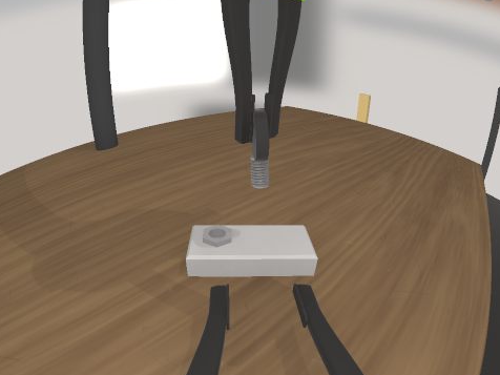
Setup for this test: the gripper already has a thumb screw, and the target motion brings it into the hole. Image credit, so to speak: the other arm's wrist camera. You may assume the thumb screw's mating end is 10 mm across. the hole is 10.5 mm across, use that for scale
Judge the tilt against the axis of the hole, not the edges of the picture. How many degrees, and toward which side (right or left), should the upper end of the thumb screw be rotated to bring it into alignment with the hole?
3° to the right
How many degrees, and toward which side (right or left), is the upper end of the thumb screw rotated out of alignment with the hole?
3° to the left
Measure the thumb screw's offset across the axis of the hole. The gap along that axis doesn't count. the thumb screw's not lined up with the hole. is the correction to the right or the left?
to the left
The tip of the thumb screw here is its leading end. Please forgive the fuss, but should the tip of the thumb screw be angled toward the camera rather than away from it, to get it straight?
No
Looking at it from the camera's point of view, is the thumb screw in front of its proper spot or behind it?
behind
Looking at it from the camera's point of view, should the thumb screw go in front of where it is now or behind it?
front
